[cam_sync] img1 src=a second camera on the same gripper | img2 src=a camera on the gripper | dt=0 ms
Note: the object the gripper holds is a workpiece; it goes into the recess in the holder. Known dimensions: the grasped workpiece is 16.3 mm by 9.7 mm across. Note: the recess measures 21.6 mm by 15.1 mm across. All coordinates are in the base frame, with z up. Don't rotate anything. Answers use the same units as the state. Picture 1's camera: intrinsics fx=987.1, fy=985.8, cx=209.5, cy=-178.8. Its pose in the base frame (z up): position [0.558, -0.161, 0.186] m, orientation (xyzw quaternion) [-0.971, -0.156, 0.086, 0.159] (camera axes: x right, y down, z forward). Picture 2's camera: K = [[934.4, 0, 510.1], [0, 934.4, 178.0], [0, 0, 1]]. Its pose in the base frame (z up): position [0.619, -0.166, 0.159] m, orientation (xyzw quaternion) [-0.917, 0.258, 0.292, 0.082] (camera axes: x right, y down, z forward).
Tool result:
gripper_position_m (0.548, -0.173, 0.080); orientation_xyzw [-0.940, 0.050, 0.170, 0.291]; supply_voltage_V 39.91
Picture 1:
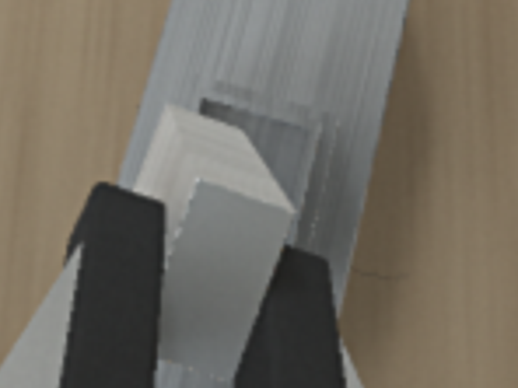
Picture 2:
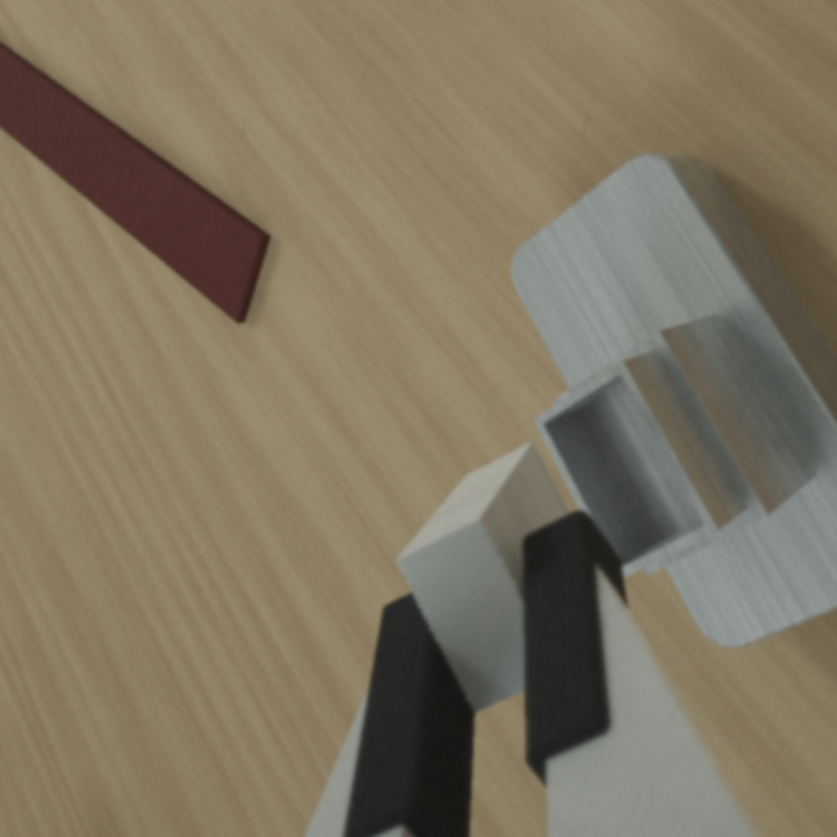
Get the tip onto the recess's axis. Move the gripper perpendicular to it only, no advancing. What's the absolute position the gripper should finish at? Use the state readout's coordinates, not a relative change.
(0.553, -0.173, 0.080)

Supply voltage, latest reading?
39.91 V

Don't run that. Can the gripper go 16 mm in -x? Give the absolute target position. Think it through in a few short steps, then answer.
Now at (0.548, -0.173, 0.080)
Move by (-0.016, 0.000, 0.000)
x: 0.548 - 0.016 = 0.532
y: -0.173 + 0.000 = -0.173
z: 0.080 + 0.000 = 0.080
Answer: (0.532, -0.173, 0.080)
